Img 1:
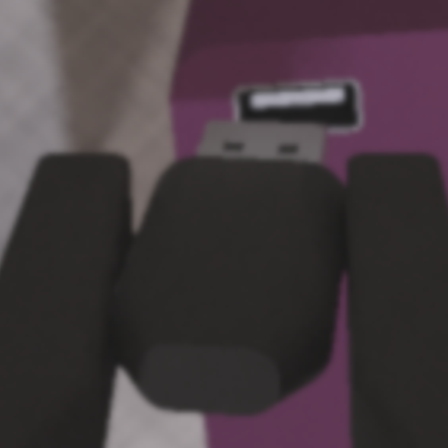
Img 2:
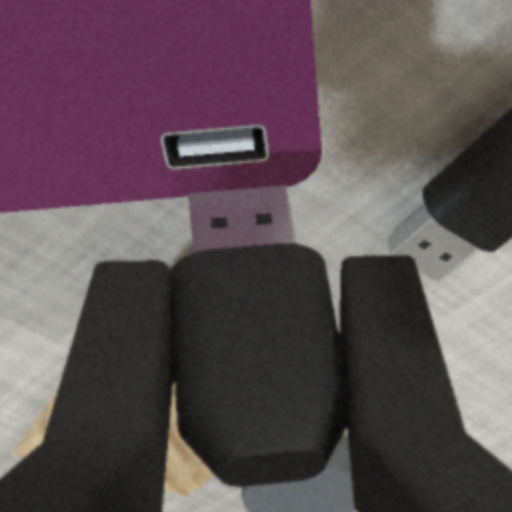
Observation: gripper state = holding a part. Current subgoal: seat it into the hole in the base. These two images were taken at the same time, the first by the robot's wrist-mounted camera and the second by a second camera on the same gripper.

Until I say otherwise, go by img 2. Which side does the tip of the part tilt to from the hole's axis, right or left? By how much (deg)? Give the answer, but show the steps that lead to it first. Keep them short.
Tip at (238, 201)
30 mm back along its center line: (262, 397)
If it were straight, that would be at (240, 396)
The difference has a component of 22.6 px right
At about 9.45 px/mm, that's 22.6 / 9.45 = 2.4 mm
Its tail end leans asin(2.4 / 30) = 5° that way, so its tip points left
So: Left, 5 deg

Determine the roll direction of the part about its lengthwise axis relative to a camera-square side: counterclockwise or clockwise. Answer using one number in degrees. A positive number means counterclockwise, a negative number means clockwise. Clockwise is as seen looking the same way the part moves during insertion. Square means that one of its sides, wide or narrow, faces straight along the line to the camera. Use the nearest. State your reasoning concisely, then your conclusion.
Across its tip, its midline runs from (189, 205) to (286, 197)
Square to the camera, that would run from (189, 207) to (286, 196)
So it's rolled about 3° clockwise
So: -3

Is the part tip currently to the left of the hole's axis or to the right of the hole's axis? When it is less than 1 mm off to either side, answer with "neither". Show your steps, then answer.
Tip at (238, 201), hole at (215, 147)
Gap along the axis ≈ 9.2 mm
Pushed straight in, it lands at (237, 152)
Its miss has a component of 22.6 px right
Scale that way ≈ 7.85 px/mm
Offset = 22.6 / 7.85 = 2.9 mm
So: Right

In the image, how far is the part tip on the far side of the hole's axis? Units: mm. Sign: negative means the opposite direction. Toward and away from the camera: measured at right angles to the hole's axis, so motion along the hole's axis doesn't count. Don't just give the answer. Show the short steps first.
Img 2: tip at (238, 201), hole at (215, 147)
Img 1: tip at (267, 142), hole at (297, 108)
Let g be the gap along the axis, d the offset away from img 2's camera, and s the offset to the right in img 2
s ≈ 2.9 mm
In img 2 it looks 6.4 mm out along the axis: 0.63 g + 0.77 d - 0.01 s = 6.4
In img 1 it looks 3.4 mm out along the axis: 0.45 g - 0.89 d - 0.01 s = 3.4
Solving: g = 9.2 mm, d = 0.8 mm
So: 0.8

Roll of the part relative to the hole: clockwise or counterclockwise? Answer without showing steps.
Clockwise

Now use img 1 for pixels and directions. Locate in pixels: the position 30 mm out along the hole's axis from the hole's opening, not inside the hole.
(291, 266)

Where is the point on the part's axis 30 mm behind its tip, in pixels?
(224, 312)

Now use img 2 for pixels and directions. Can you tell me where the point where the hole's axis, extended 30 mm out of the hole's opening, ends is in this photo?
(213, 325)

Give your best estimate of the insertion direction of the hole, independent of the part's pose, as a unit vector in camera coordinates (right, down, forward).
[-0.04, -0.80, 0.60]

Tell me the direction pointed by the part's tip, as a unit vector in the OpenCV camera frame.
[-0.12, -0.81, 0.58]

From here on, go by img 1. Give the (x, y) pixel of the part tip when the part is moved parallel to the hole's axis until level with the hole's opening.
(271, 100)

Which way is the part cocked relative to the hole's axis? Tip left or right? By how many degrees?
Right, 5 deg

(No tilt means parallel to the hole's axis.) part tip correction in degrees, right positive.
-5
